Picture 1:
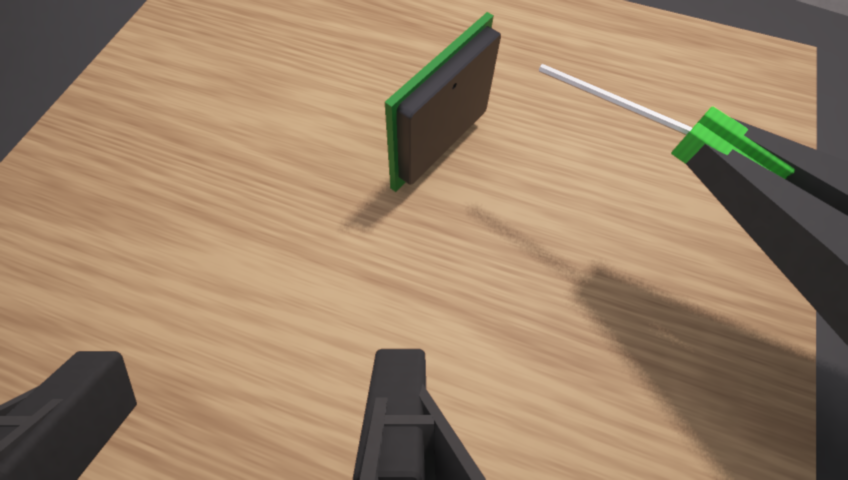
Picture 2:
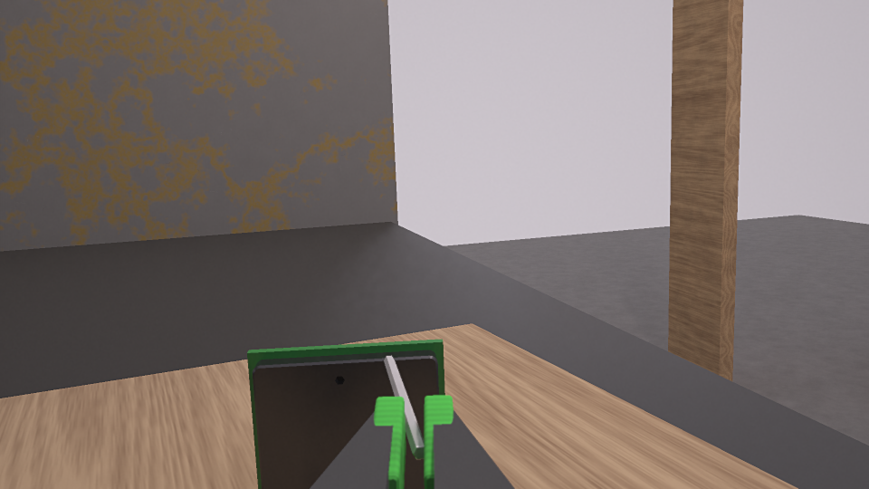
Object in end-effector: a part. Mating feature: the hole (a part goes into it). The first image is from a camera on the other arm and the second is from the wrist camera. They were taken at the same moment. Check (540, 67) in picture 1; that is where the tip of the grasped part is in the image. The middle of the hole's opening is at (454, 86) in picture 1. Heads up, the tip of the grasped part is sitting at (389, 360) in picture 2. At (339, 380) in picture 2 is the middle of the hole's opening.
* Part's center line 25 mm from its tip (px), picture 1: (594, 91)
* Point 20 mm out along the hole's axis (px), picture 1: (489, 107)
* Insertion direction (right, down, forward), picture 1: [-0.77, -0.58, 0.28]
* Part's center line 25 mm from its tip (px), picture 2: (395, 380)
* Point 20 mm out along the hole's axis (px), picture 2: (336, 400)
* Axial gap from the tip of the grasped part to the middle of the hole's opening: 30.5 mm
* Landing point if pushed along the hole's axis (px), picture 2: (388, 334)
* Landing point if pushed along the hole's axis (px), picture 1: (483, 35)

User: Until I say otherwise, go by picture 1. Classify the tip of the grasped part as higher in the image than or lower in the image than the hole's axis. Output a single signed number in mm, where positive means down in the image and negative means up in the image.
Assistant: -25.1

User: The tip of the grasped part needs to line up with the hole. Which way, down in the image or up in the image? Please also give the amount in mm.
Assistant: Down, 25.1 mm

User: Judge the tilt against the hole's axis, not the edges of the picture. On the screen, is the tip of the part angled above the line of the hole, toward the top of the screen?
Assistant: No

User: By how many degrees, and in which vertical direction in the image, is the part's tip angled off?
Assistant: 6° down

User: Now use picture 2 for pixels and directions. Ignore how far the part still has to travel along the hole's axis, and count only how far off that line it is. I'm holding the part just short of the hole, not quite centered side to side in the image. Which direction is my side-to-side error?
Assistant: Rightward.

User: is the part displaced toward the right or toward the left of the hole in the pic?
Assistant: toward the right
